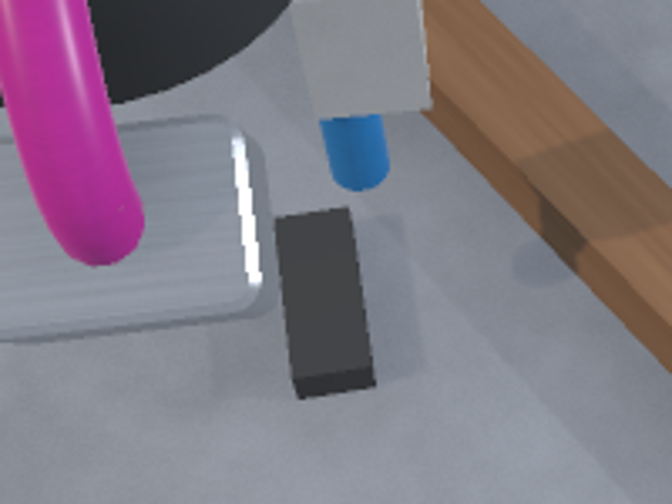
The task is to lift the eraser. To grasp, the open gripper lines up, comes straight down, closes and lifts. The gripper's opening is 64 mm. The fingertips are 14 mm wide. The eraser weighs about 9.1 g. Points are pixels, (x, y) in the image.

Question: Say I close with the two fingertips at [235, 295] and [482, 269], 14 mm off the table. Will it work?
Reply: No
